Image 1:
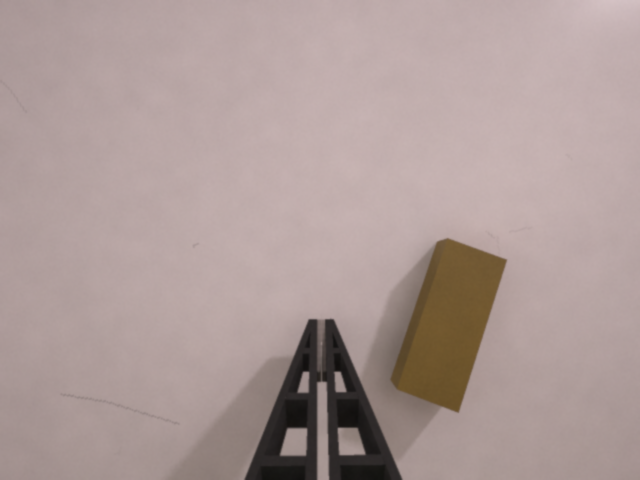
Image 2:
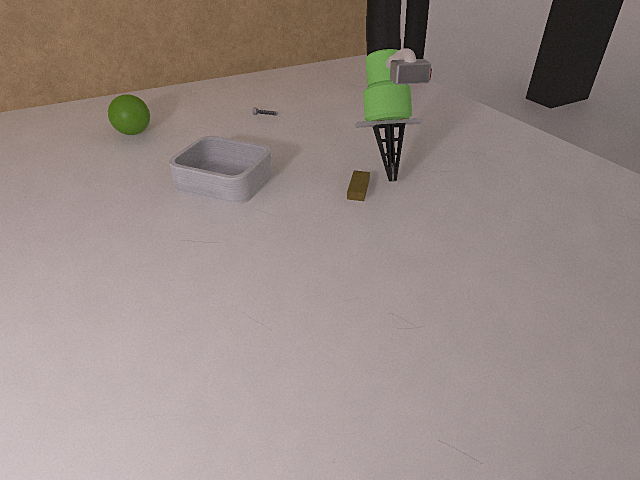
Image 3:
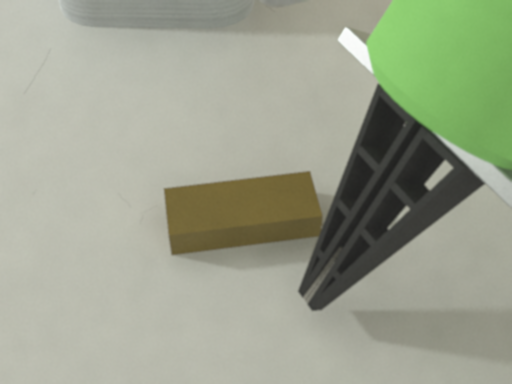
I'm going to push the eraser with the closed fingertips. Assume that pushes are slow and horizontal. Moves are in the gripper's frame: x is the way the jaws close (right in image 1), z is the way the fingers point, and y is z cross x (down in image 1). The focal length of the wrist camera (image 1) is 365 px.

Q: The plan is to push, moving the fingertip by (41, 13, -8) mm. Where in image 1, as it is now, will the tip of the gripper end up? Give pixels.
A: (428, 363)

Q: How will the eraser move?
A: It slides, and turns counterclockwise by about 25° (seen from above).

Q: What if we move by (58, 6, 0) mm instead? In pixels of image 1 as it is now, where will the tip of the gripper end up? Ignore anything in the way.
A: (466, 334)

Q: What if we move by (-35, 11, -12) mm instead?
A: (226, 369)
